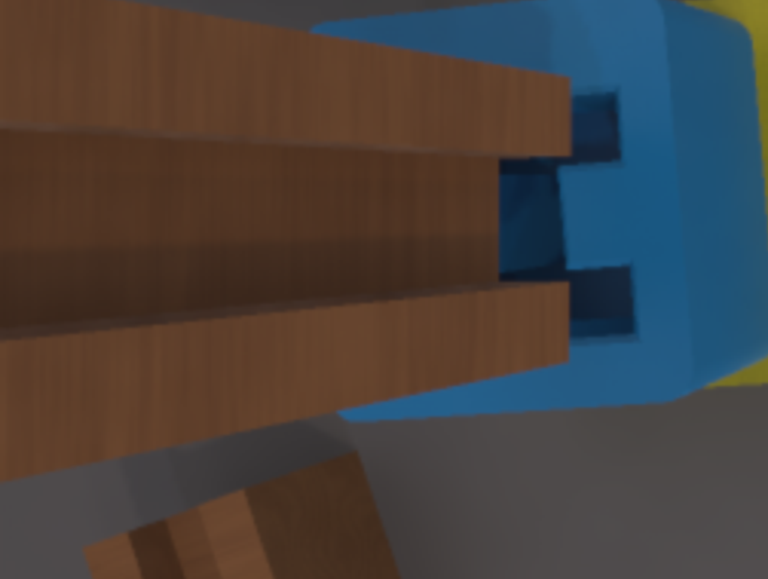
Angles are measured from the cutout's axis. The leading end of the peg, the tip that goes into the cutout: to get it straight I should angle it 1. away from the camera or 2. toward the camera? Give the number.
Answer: 1
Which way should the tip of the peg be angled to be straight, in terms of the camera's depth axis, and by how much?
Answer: Away from the camera, 5°
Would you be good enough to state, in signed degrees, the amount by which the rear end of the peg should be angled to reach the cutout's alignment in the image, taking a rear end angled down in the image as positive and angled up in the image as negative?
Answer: +2°
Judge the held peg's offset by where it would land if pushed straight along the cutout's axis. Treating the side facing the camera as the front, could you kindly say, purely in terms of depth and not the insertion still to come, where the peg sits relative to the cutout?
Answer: In front of it
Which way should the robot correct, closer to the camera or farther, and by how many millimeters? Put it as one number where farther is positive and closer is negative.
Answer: +5.6 mm
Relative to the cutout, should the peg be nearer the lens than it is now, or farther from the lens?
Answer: Farther
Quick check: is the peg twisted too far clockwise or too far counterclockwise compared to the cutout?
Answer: clockwise
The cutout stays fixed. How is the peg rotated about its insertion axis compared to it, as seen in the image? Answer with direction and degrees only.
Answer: clockwise 4 degrees
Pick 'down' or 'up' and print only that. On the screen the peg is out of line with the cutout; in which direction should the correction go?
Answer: down
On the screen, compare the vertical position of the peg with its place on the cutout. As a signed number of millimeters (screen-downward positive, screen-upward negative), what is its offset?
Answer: -1.1 mm
